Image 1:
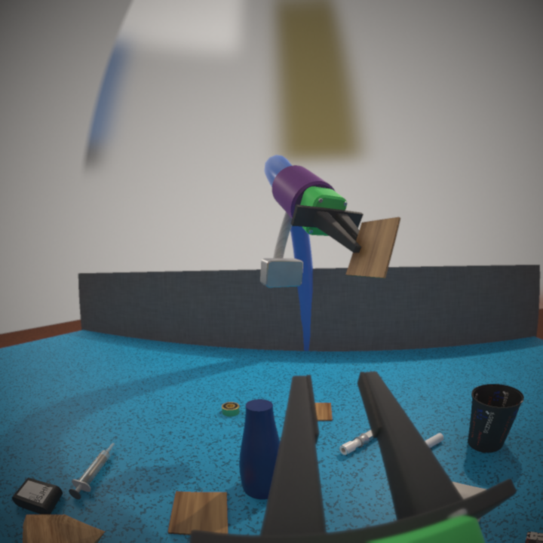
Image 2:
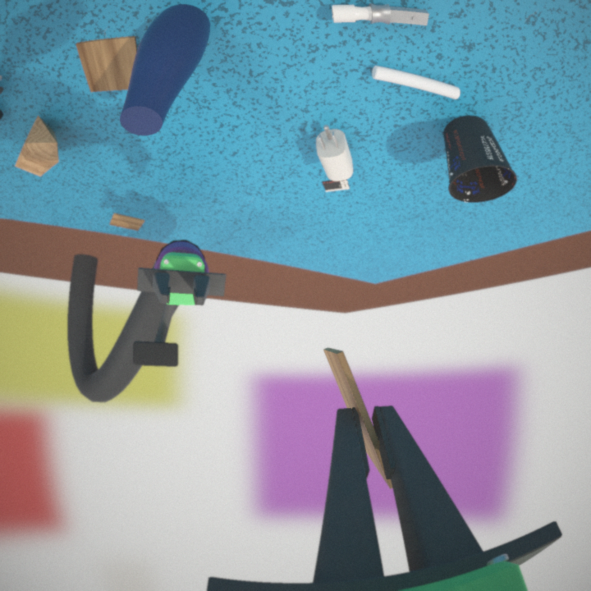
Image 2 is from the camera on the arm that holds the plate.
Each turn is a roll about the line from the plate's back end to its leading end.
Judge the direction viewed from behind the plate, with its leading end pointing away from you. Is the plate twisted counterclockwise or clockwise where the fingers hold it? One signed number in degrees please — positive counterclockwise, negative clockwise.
+22

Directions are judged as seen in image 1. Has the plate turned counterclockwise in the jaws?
no

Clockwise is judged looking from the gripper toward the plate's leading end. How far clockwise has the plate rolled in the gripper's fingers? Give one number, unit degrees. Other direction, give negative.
-22

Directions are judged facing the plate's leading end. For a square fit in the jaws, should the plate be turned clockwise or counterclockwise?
counterclockwise
